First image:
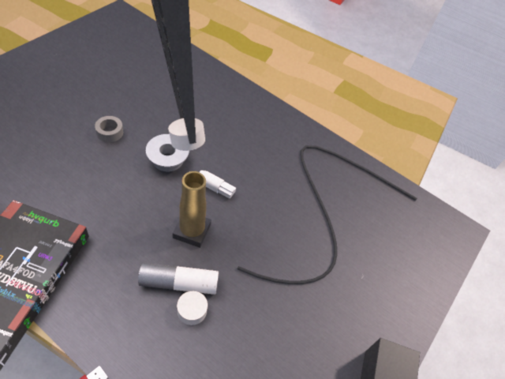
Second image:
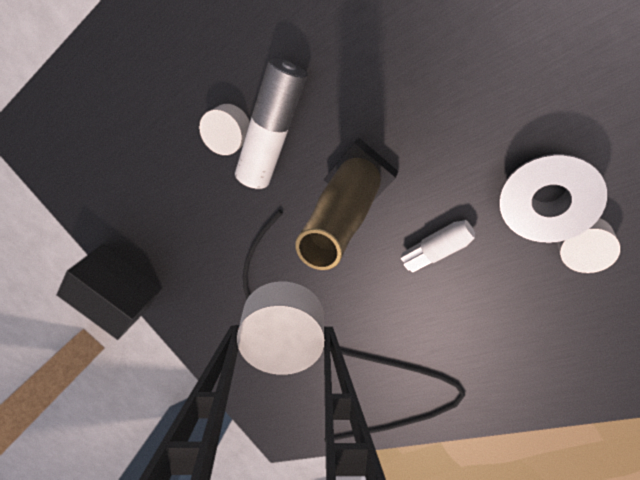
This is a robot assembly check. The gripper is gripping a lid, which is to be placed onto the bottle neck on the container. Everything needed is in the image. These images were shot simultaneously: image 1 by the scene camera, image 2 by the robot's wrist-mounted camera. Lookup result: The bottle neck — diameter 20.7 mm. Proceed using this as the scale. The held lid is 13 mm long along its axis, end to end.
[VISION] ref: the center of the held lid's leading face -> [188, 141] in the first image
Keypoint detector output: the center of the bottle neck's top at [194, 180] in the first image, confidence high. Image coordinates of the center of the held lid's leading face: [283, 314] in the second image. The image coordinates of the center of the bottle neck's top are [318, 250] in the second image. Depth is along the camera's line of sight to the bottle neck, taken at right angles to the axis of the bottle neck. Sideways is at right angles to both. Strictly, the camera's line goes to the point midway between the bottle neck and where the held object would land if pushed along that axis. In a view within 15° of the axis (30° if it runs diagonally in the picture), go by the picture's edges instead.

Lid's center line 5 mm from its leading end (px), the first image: [187, 136]
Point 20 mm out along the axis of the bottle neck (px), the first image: [194, 165]
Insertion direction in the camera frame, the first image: [-0.13, 0.59, 0.80]
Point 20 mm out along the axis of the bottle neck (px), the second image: [302, 277]
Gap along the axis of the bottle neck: 47.2 mm
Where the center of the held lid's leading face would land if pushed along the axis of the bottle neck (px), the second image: [325, 241]
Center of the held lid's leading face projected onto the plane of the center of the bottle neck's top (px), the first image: [187, 178]
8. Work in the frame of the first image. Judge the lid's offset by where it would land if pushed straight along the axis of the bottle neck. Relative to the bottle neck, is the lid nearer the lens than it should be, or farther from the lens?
Farther
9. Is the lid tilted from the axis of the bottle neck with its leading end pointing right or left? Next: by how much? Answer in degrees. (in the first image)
9° right
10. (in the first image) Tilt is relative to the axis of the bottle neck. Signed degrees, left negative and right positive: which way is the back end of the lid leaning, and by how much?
-9°
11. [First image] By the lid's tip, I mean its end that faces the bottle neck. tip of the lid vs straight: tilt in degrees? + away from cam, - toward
-16°
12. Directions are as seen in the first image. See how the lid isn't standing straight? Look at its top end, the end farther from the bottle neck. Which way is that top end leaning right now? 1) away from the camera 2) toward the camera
1
